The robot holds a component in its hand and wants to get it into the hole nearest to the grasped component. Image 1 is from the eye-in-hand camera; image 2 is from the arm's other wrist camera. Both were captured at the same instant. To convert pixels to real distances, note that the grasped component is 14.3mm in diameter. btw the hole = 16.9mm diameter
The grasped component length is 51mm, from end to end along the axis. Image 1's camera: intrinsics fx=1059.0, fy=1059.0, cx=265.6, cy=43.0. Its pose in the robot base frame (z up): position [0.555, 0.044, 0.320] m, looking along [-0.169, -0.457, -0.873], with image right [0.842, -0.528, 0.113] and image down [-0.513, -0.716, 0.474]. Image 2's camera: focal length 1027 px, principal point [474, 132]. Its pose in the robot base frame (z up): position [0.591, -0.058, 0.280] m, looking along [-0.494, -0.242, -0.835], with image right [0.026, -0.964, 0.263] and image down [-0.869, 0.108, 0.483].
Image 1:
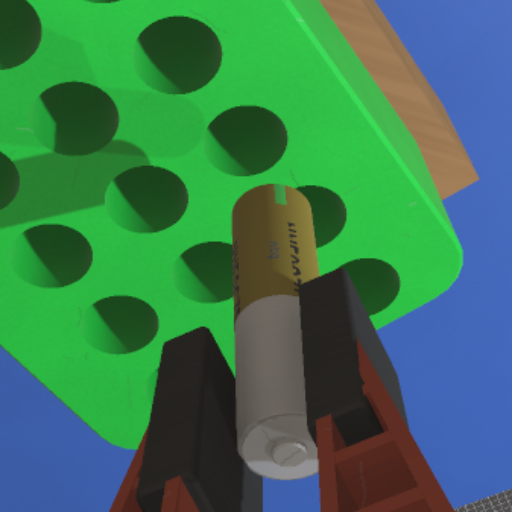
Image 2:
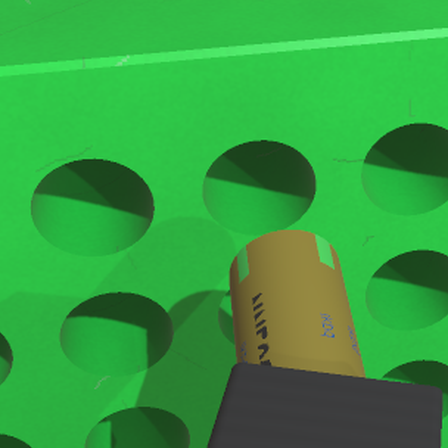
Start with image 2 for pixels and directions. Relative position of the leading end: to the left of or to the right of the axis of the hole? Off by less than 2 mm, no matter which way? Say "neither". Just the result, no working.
neither
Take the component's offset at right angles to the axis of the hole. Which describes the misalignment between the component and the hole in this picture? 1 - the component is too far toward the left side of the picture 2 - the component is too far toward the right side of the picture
2
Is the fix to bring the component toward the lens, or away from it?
Away from the lens, 1.9 mm.
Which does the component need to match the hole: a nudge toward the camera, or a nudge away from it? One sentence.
It needs a nudge away from the camera.
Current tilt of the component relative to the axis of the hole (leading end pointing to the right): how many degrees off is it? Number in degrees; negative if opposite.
1
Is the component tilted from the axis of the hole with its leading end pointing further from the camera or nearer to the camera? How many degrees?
Nearer, 4 deg
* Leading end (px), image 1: [271, 214]
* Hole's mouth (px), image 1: [245, 141]
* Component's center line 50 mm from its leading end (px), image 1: [289, 448]
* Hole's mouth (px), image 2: [260, 189]
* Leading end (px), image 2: [284, 270]
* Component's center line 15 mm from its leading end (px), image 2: [298, 353]
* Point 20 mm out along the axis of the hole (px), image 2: [273, 267]
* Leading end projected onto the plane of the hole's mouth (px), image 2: [267, 176]
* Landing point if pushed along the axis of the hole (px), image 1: [257, 140]
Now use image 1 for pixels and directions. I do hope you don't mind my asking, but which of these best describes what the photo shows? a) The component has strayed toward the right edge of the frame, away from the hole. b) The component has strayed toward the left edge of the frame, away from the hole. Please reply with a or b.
a
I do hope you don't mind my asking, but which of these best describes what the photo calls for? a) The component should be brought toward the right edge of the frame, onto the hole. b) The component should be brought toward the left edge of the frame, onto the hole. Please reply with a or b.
b
